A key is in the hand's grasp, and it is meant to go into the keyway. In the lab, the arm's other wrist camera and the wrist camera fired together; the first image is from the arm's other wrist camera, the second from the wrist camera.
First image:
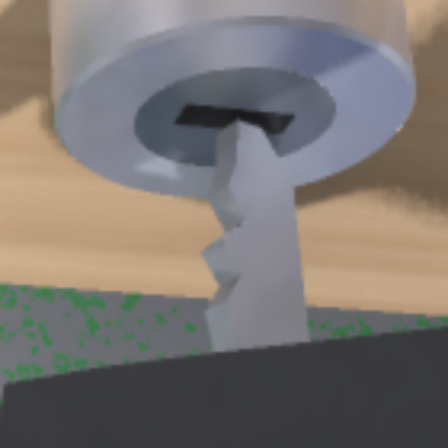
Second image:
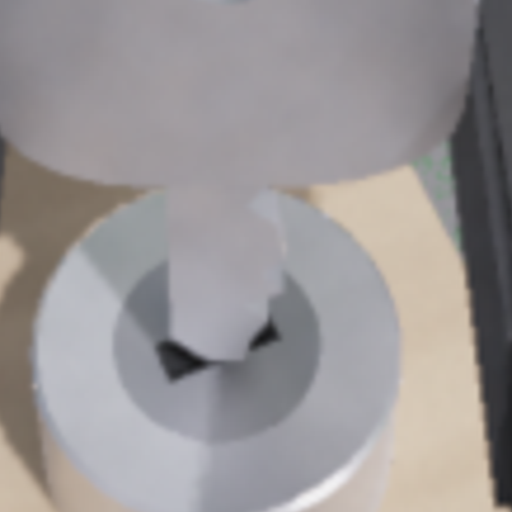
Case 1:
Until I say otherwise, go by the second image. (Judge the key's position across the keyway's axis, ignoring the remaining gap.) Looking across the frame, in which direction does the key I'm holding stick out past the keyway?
To the right.
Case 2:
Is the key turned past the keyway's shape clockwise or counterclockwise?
clockwise
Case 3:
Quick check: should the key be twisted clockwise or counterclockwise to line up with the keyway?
counterclockwise
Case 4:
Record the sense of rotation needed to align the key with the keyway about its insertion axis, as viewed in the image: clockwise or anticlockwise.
anticlockwise
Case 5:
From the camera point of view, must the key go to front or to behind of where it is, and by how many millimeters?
To behind, 1 mm
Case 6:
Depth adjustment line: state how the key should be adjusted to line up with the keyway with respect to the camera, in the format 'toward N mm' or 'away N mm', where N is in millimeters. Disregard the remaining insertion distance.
away 1 mm
